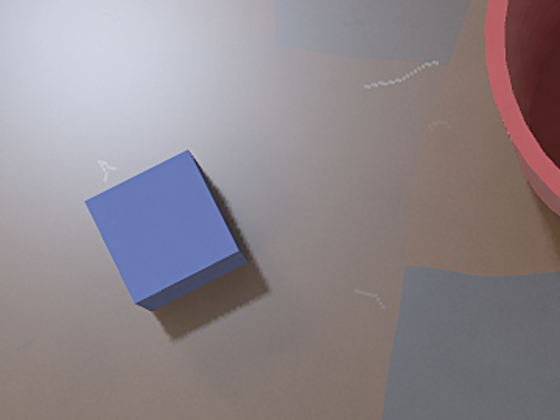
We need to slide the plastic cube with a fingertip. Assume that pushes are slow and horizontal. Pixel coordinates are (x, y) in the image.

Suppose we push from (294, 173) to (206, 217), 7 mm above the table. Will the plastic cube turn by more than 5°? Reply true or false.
false
